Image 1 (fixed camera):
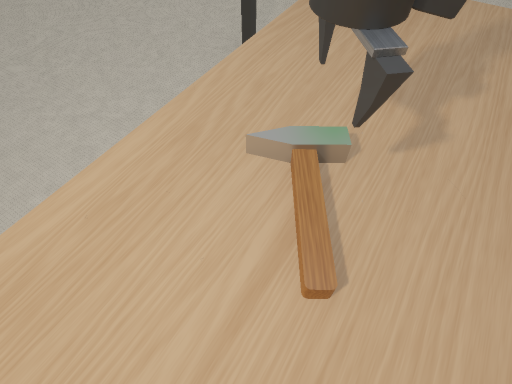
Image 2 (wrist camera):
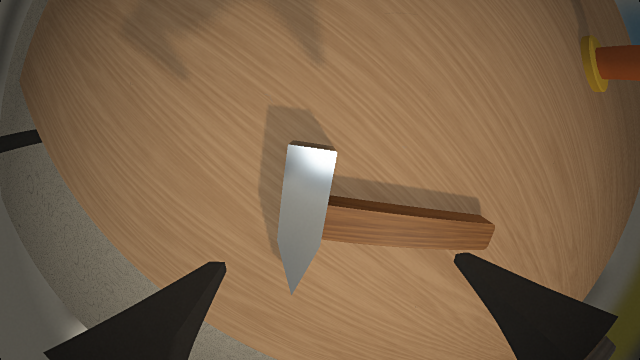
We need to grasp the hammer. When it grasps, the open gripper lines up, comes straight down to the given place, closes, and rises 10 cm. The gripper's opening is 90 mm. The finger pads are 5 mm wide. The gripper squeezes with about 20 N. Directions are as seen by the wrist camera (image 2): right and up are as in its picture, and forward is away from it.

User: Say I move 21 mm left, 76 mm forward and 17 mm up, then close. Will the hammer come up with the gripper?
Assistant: Yes.
